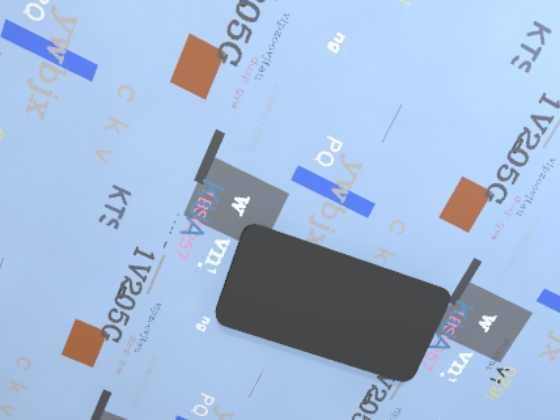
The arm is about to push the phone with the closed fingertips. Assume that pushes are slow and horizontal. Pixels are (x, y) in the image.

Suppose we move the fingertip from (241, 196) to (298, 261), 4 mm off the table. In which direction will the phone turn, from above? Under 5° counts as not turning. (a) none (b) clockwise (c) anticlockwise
c
